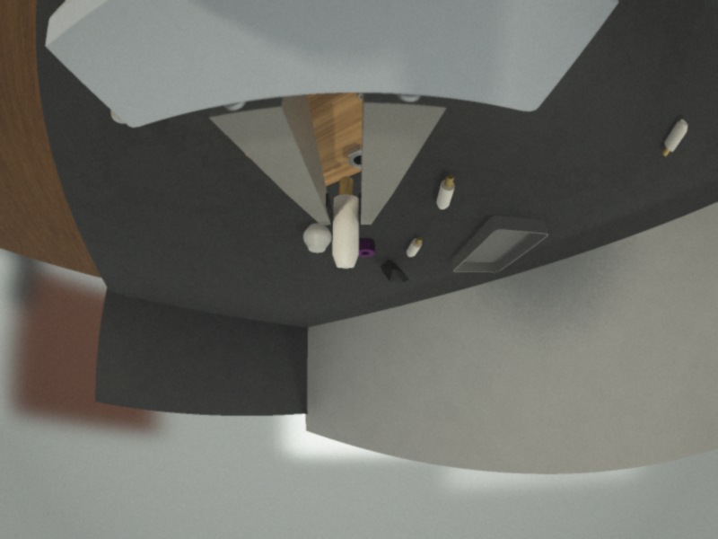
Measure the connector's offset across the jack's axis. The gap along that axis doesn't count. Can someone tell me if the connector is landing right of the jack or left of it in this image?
It's landing left of it.
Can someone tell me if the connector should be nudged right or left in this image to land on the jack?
It should be nudged right.
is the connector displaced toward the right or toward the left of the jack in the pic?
toward the left
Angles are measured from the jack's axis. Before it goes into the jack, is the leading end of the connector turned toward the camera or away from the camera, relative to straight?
toward
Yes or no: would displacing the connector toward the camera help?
Yes
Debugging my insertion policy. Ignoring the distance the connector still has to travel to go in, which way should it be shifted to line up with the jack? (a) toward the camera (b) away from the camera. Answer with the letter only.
a
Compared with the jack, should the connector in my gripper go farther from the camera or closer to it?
It should go closer to the camera.
